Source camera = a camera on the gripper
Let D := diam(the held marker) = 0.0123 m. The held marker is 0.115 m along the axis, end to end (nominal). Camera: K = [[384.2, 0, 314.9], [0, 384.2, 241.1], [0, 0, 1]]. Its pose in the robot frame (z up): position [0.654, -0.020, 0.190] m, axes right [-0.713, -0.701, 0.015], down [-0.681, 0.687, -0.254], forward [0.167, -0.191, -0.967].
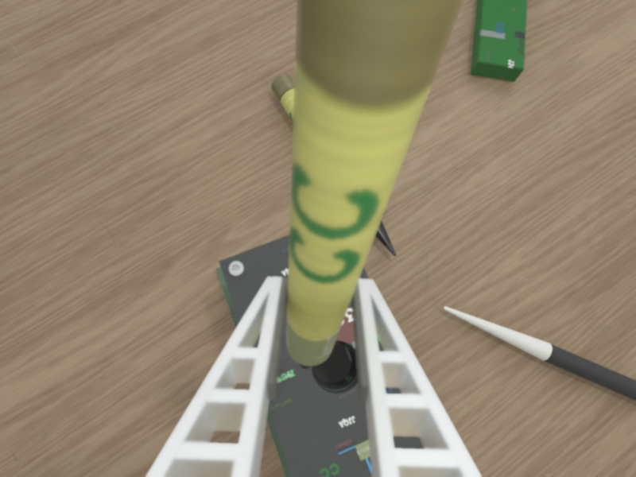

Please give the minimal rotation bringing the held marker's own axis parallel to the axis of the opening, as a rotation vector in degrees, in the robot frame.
[-15, -10, 0]
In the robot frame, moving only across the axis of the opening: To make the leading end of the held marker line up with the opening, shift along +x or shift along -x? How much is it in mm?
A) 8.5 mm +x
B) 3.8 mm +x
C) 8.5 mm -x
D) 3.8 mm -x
C
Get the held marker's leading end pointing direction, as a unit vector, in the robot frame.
[-0.17, 0.26, -0.95]
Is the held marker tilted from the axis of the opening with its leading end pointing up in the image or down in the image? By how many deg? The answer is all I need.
Down, 18°
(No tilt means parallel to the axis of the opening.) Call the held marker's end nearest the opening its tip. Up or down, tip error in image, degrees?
Down 18°
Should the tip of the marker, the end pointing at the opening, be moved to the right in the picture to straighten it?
Yes
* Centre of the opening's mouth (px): [336, 366]
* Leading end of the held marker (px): [304, 368]
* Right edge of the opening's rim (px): [362, 366]
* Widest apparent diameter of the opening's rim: 53 px
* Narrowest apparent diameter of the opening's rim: 50 px
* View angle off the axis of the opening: 5°
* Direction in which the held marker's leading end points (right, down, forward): [-0.08, 0.54, 0.84]
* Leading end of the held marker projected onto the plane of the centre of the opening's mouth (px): [305, 365]
